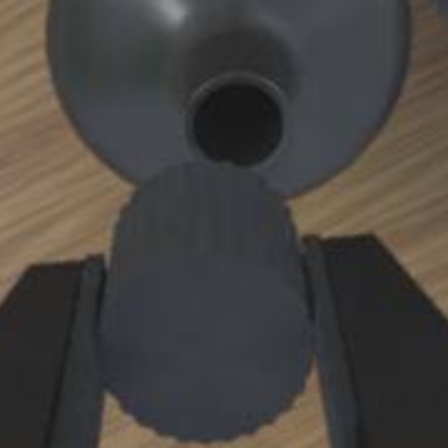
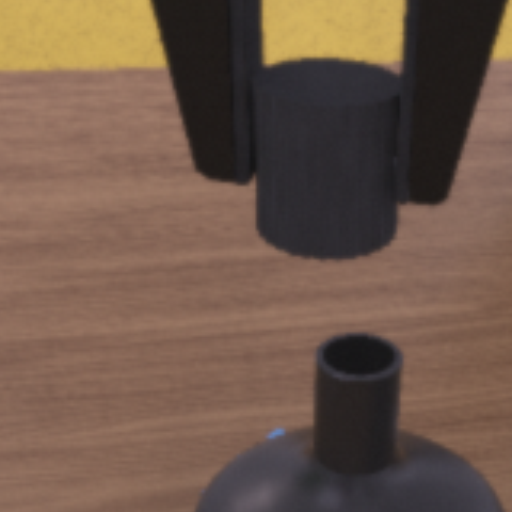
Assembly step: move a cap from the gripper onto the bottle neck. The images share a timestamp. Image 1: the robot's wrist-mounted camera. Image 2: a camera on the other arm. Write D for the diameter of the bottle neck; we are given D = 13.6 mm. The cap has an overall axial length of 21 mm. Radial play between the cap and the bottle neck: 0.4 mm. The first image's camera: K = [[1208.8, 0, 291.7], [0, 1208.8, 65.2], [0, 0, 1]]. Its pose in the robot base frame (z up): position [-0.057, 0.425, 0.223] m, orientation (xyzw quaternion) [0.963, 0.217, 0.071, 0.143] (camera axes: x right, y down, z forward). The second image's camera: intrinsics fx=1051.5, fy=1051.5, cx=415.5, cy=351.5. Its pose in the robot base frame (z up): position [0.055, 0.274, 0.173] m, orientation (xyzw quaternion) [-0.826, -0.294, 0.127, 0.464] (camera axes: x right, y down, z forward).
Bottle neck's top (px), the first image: (238, 126)
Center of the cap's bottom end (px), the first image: (205, 245)
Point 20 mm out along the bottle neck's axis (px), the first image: (244, 193)
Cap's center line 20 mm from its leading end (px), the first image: (207, 345)
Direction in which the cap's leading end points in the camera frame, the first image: [-0.08, -0.31, 0.95]
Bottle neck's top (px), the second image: (359, 355)
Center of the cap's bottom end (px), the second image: (327, 227)
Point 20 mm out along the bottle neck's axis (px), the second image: (363, 238)
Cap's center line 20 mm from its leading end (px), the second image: (330, 86)
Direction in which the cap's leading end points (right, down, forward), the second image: [-0.06, 0.84, 0.54]
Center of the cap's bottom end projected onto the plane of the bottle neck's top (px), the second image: (324, 366)
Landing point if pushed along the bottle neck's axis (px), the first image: (204, 161)
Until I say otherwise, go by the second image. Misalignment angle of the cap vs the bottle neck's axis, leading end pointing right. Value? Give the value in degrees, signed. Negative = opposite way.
0
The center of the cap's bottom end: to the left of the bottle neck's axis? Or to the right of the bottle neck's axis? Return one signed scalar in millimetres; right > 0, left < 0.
-5
